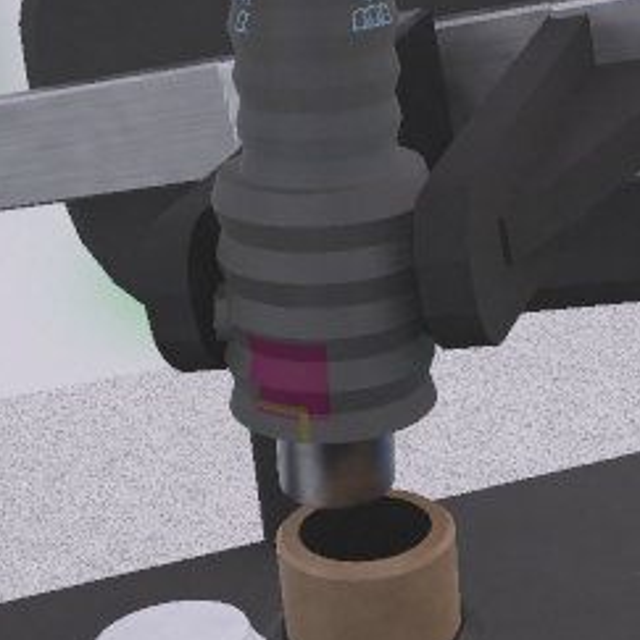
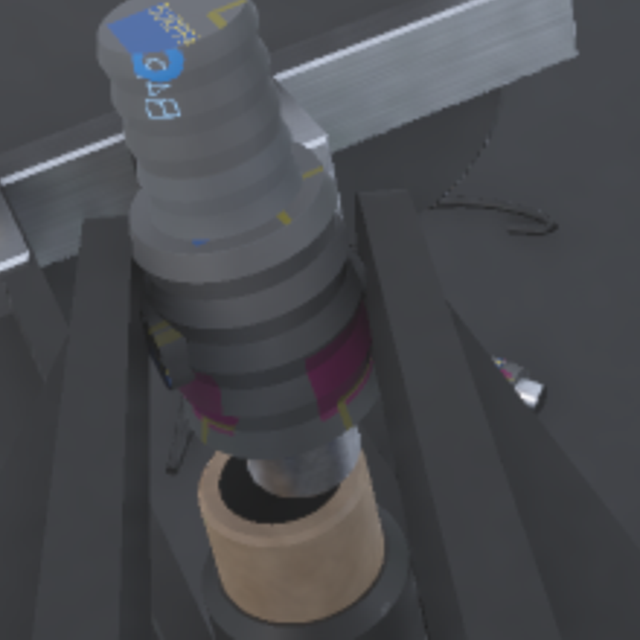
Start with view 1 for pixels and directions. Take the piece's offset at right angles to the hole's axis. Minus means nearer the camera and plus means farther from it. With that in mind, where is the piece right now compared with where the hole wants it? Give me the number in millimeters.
+2.0 mm
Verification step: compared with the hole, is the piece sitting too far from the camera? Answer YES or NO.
YES
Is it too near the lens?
No
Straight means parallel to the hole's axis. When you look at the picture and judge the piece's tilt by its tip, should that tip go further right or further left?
The tip should go further right.
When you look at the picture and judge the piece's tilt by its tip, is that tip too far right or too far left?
The tip is too far left.
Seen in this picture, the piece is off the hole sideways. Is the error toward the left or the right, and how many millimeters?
Toward the left, 1.5 mm
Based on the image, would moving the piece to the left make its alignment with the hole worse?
Yes
